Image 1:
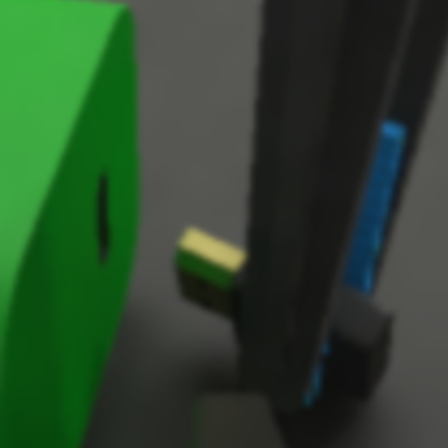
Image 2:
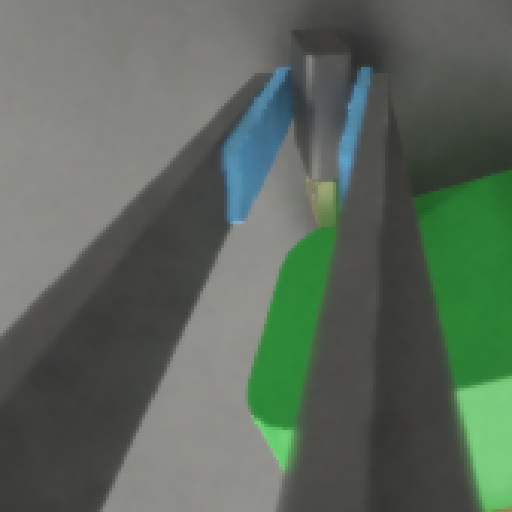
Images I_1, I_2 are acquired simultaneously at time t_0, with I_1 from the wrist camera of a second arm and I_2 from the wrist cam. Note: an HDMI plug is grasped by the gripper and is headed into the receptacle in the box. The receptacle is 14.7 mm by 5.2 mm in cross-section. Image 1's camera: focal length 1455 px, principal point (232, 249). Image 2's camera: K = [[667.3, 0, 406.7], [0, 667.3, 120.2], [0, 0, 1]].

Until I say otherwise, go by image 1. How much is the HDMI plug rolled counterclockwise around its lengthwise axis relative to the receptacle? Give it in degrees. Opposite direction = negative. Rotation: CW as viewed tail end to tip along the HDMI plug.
17

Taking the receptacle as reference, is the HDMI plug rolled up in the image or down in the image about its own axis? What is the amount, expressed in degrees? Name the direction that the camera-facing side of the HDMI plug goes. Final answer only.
down, 17°
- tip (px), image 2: (325, 207)
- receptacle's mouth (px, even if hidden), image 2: (383, 288)
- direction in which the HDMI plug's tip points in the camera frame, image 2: [-0.01, 0.94, 0.34]
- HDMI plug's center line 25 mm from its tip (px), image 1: (355, 346)
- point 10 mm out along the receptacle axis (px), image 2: (360, 235)
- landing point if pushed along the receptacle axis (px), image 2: (343, 248)

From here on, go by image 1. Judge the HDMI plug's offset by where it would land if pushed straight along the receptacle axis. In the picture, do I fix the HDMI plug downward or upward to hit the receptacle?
Fix it upward in the picture.

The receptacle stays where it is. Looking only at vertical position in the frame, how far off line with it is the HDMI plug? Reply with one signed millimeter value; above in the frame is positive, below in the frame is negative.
-4.3 mm
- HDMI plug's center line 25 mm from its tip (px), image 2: (320, 63)
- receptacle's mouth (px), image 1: (102, 220)
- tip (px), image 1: (184, 267)
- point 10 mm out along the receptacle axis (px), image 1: (183, 232)

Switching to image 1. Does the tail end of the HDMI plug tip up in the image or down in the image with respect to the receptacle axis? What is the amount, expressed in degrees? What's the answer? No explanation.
down, 16°

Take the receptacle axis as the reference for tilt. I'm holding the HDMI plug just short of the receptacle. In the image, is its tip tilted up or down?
Up

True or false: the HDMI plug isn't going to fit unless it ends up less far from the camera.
True

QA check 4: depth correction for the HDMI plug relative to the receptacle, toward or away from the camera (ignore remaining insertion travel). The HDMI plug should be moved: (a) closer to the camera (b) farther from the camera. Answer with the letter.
a

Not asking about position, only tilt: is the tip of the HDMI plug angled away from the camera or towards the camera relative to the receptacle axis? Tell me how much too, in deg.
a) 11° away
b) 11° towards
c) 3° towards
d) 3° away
a

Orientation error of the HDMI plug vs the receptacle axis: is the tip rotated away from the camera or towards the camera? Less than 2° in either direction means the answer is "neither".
away
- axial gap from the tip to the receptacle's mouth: 8.6 mm
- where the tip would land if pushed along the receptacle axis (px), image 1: (120, 257)

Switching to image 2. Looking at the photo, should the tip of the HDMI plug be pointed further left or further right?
It should be pointed further right.

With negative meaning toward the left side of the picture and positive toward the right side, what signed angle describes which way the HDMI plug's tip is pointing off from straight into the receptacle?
-19°
